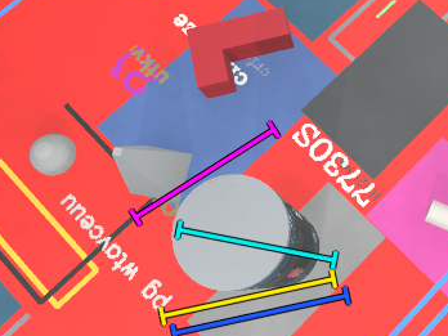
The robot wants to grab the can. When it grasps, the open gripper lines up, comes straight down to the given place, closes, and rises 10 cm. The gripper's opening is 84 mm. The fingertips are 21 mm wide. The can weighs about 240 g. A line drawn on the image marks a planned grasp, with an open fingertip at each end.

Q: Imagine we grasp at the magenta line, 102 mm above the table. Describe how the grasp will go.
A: The fingers miss it, and close on air.
